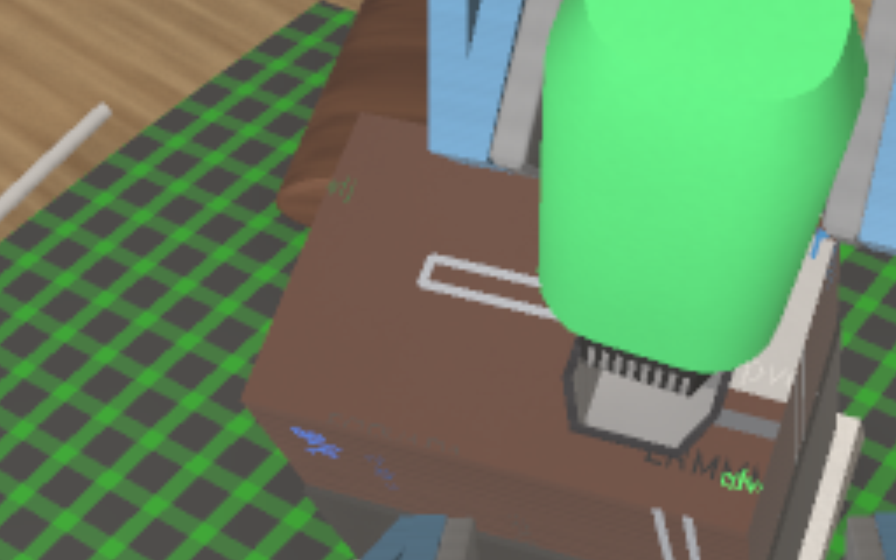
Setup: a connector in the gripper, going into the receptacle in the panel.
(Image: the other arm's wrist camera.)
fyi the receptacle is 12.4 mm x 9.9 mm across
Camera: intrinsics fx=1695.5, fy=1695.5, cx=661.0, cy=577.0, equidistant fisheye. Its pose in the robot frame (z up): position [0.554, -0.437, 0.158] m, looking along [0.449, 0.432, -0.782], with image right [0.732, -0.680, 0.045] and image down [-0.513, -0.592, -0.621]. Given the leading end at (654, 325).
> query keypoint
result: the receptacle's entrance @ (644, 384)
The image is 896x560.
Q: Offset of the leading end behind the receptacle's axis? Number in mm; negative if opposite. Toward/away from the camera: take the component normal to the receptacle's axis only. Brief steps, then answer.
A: Leading end at (654, 325), receptacle at (644, 384)
Gap along the axis ≈ 16.9 mm
Pushed straight in, it lands at (669, 409)
Its miss has a component of 29.7 px toward the viewer
Scale that way ≈ 10.64 px/mm
Offset = 29.7 / 10.64 = 2.8 mm
=> -2.8
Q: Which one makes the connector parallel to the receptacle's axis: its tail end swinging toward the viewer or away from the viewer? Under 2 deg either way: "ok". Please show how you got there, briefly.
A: Leading end at (654, 325)
30 mm back along its center line: (691, 140)
If it were straight, that would be at (616, 117)
The difference has a component of 33.3 px toward the viewer
At about 13.84 px/mm, that's 33.3 / 13.84 = 2.4 mm
Its tail end leans asin(2.4 / 30) = 5° that way, so its leading end points away from the viewer
=> Away
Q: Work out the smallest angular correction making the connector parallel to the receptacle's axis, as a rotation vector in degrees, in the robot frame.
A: [-8, -4, -4]
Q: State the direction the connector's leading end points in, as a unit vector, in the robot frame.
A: [0.26, 0.33, -0.91]
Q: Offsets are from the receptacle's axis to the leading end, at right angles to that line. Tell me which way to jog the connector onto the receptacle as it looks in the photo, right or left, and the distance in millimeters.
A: Left, 1.7 millimeters
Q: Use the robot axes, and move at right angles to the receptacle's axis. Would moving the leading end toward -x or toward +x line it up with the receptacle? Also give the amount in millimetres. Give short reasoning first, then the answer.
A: Move to the right ≈ -1.7 mm, along [0.81, -0.56, 0.18]
Move away from the viewer ≈ 2.8 mm, along [0.49, 0.80, 0.34]
x: -1.7 × 0.81 + 2.8 × 0.49 = 0.0 mm
=> 0.0 mm
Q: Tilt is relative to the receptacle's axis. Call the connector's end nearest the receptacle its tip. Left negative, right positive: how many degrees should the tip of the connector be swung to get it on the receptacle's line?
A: 8°
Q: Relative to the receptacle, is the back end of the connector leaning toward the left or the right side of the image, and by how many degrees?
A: Toward the right side, 8 degrees
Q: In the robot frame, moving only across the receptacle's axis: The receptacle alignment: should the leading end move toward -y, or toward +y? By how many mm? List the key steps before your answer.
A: Move to the right ≈ -1.7 mm, along [0.81, -0.56, 0.18]
Move away from the viewer ≈ 2.8 mm, along [0.49, 0.80, 0.34]
y: -1.7 × -0.56 + 2.8 × 0.8 = 3.2 mm
=> +y, 3.2 mm
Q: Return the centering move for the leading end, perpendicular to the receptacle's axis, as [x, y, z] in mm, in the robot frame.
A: [-0.1, 3.2, 0.6]
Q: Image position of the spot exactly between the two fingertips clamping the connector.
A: (678, 203)
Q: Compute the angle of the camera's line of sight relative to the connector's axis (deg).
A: 23 deg
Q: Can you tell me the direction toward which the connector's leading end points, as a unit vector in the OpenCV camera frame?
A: [-0.08, 0.24, 0.97]
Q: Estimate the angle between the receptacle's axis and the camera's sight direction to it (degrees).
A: 24 deg
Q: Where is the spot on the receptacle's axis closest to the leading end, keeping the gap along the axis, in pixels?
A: (626, 298)
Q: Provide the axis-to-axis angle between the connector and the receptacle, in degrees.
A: 9 deg
